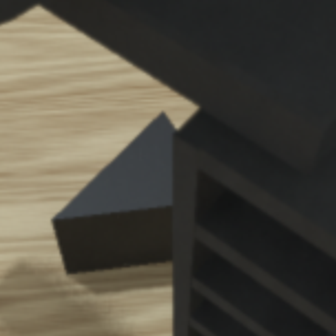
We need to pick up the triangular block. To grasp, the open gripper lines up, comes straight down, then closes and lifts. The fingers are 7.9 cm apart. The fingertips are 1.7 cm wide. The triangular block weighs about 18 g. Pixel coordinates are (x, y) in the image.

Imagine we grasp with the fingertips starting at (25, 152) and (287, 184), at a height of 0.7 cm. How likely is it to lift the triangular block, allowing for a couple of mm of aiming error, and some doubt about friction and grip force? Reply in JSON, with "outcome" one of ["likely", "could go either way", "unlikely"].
{"outcome": "could go either way"}
